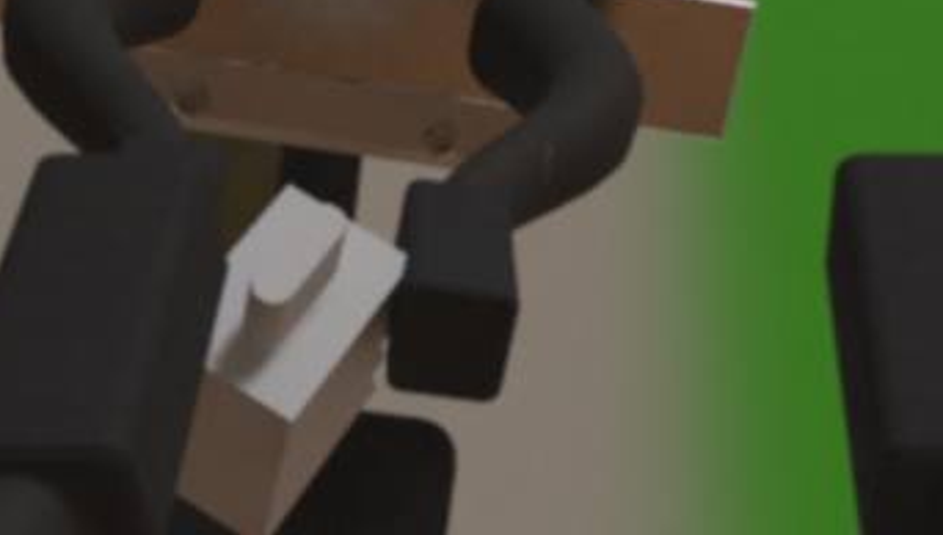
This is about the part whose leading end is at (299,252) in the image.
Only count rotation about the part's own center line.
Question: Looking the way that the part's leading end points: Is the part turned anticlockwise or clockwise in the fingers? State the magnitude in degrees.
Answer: anticlockwise, 26.3°
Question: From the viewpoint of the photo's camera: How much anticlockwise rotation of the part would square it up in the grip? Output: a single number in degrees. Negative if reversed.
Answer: +26.3
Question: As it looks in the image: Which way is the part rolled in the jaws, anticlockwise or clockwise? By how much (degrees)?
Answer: clockwise, 26.3°
